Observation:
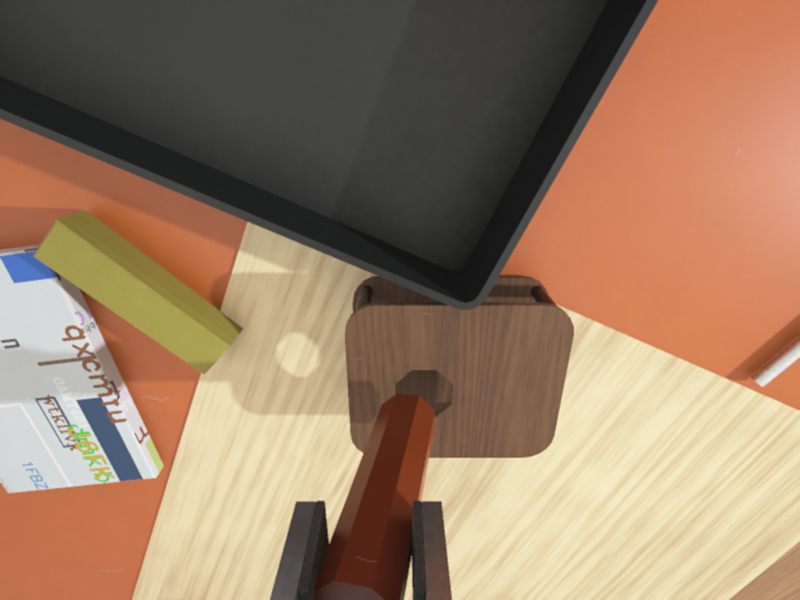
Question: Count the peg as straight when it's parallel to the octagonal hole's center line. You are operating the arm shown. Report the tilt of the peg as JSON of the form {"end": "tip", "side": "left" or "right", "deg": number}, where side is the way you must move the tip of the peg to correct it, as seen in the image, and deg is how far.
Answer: {"end": "tip", "side": "left", "deg": 10.7}

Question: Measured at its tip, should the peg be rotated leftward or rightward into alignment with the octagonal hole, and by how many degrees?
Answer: Leftward, 10.7°

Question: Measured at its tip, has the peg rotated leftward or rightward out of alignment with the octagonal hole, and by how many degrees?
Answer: Rightward, 10.7°

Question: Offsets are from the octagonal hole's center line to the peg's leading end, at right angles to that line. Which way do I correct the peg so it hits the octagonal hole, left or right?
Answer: right

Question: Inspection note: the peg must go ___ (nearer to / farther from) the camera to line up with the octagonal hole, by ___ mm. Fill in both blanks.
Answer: Nearer to, 3 mm

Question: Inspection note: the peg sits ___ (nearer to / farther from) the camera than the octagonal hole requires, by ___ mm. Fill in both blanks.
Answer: Farther from, 3 mm

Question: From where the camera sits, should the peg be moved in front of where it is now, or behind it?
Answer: in front

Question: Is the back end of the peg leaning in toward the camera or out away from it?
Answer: toward
